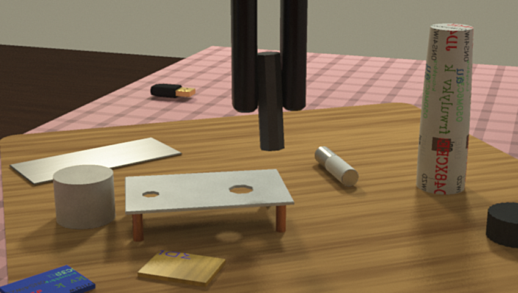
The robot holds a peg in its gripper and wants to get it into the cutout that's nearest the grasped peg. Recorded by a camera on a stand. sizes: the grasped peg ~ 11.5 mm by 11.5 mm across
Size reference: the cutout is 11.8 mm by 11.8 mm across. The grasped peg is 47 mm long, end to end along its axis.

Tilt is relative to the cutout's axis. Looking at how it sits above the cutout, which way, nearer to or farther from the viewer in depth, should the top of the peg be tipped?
Toward the viewer
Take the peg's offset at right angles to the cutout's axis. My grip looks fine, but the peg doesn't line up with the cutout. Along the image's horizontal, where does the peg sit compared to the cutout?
To the right of it.
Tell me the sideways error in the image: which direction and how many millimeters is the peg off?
Right, 15.5 mm
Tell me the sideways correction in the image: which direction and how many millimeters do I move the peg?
Left, 15.5 mm
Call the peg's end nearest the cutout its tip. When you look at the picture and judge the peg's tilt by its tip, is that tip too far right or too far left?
The tip is too far right.
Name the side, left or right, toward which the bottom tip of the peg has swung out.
right
